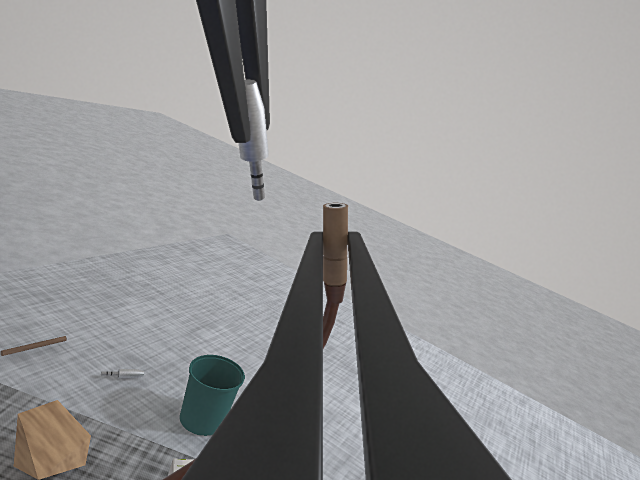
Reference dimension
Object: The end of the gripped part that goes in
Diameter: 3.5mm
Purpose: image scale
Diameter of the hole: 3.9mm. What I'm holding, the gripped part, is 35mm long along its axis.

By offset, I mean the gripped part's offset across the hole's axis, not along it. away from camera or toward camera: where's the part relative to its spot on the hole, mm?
away from camera, 8 mm

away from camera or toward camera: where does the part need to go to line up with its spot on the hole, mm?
toward camera, 8 mm

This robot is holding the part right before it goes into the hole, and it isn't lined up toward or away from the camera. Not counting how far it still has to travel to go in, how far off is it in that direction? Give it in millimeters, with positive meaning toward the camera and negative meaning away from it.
-8 mm

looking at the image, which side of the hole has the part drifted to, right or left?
left

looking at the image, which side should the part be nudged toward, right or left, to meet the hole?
right

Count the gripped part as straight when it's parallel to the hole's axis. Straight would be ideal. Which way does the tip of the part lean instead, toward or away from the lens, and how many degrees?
Away from the lens, 15°

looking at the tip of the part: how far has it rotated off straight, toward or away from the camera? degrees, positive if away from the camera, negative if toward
+15°

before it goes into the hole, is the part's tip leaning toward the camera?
no

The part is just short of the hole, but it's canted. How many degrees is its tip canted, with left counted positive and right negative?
-3°
